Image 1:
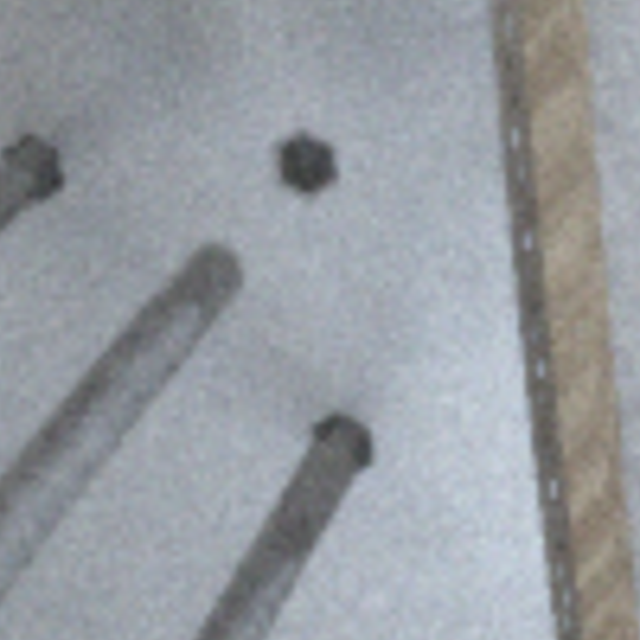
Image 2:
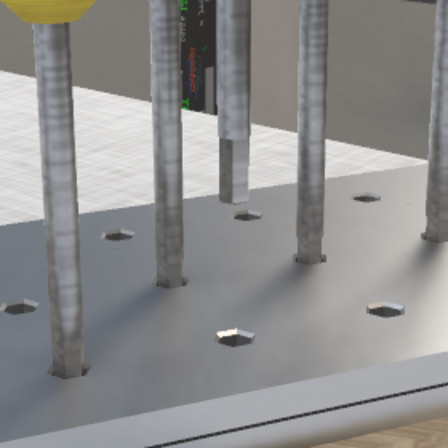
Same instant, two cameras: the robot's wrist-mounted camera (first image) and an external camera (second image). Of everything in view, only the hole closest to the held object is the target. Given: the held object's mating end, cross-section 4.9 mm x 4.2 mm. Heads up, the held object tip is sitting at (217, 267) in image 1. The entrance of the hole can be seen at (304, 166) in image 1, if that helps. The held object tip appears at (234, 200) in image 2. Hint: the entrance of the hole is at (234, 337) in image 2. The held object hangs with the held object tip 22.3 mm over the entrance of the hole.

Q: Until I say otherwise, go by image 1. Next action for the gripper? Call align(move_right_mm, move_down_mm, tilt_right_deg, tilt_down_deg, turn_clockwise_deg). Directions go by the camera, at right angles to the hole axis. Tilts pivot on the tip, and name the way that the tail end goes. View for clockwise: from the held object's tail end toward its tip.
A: align(0.1, 0.0, 0, 0, 0)
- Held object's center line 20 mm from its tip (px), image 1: (124, 381)
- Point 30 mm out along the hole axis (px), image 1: (185, 308)
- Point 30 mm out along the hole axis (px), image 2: (234, 150)
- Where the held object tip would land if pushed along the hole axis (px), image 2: (234, 337)
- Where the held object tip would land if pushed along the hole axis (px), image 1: (302, 166)
